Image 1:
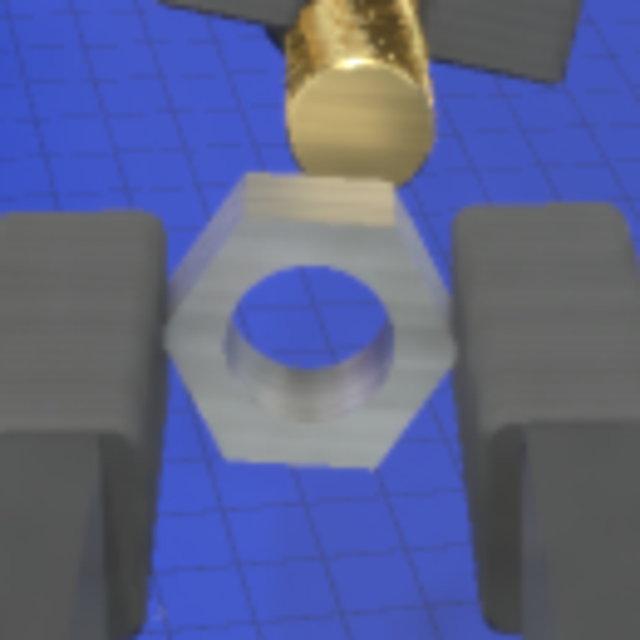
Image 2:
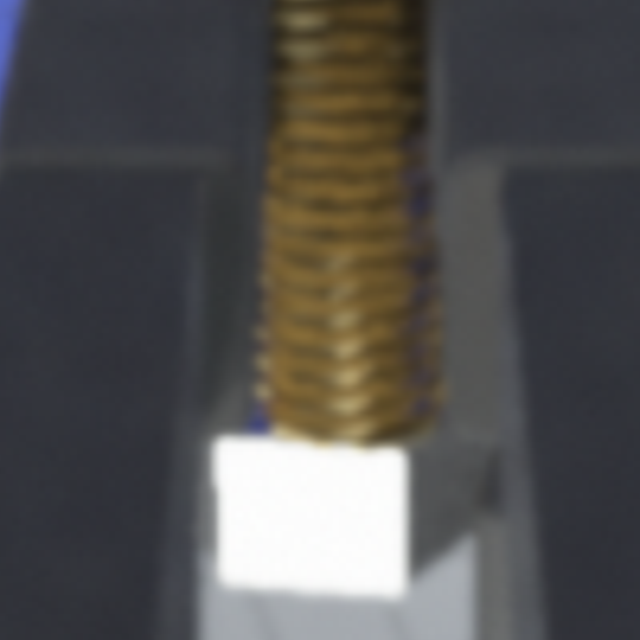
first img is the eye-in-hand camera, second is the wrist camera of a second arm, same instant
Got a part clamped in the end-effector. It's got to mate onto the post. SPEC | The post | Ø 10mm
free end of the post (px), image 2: (355, 408)
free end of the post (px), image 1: (361, 131)
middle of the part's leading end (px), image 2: (332, 361)
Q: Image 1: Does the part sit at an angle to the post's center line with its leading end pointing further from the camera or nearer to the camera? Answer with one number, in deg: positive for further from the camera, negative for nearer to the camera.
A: 0
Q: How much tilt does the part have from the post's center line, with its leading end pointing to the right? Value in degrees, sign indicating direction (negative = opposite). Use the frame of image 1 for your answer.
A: 0
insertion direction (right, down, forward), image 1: [-0.03, -0.26, 0.96]
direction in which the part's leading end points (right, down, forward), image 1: [-0.03, -0.26, 0.96]
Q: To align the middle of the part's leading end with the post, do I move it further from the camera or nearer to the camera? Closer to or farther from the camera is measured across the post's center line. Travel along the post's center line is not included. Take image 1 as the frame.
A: nearer
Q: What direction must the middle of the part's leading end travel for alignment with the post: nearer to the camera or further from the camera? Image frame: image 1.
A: nearer
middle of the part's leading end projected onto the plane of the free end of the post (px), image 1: (309, 272)
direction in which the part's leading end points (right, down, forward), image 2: [-0.01, -0.94, -0.34]
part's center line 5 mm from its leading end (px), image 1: (309, 322)
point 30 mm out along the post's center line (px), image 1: (373, 308)
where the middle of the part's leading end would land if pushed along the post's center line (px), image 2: (331, 303)
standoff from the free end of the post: 3.5 mm
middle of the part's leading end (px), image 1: (309, 292)
